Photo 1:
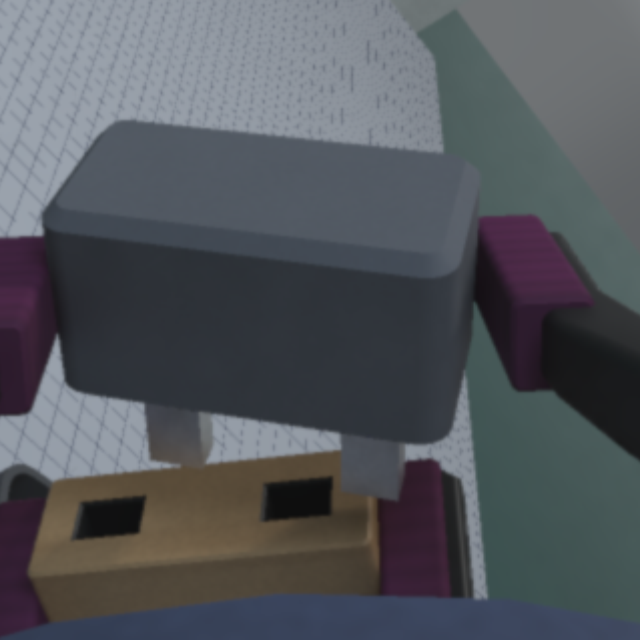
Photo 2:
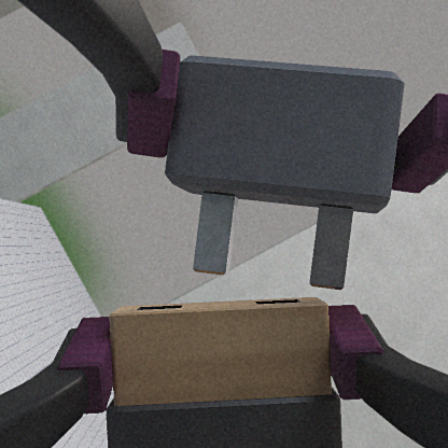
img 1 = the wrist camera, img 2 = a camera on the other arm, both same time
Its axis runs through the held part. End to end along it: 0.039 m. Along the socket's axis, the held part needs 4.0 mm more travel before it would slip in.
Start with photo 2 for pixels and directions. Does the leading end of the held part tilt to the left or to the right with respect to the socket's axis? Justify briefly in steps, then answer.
Leading end at (268, 280)
30 mm back along its center line: (287, 121)
If it were straight, that would be at (260, 119)
The difference has a component of 26.8 px to the right
At about 5.36 px/mm, that's 26.8 / 5.36 = 5.0 mm
Its back end leans asin(5.0 / 30) = 10° that way, so its leading end points to the left
Final answer: Left
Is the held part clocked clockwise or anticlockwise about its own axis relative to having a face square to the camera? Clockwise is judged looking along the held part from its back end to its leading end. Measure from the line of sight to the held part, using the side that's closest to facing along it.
Clockwise
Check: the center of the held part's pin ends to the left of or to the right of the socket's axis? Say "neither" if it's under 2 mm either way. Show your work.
Leading end at (268, 280), socket at (219, 304)
Gap along the axis ≈ 4.0 mm
Pushed straight in, it lands at (269, 301)
Its miss has a component of 50.0 px to the right
Scale that way ≈ 5.34 px/mm
Offset = 50.0 / 5.34 = 9.4 mm
Final answer: Right
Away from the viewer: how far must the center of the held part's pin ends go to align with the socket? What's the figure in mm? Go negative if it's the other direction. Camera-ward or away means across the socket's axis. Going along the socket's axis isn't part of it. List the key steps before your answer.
Photo 2: leading end at (268, 280), socket at (219, 304)
Photo 1: leading end at (276, 470), socket at (201, 508)
Let g be the gap along the axis, d the offset away from photo 2's camera, and s the offset to the right in photo 2
s ≈ 9.4 mm
In photo 2 it looks 4.0 mm out along the axis: 1.0 g + 0.09 d = 4.0
In photo 1 it looks 1.1 mm out along the axis: 0.71 g + 0.65 d - 0.26 s = 1.1
Solving: g = 3.9 mm, d = 1.2 mm
Final answer: -1.2
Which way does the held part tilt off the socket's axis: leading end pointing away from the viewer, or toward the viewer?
Toward
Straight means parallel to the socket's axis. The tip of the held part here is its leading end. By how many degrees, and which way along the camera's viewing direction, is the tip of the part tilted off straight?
2° toward the camera
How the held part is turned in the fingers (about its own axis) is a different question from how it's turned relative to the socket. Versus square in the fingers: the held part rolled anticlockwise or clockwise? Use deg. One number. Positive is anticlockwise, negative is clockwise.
-16
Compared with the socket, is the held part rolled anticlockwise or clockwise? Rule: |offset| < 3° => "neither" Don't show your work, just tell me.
Clockwise
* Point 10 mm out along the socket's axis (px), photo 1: (181, 445)
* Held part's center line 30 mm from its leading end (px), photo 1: (267, 252)
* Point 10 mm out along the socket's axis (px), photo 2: (216, 251)
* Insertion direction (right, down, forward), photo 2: [0.05, 1.00, 0.05]
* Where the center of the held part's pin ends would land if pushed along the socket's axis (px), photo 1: (283, 495)
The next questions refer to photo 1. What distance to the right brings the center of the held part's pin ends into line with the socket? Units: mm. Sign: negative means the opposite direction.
-9.2
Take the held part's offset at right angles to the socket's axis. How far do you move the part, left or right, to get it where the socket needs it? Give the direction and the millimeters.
9.2 mm left
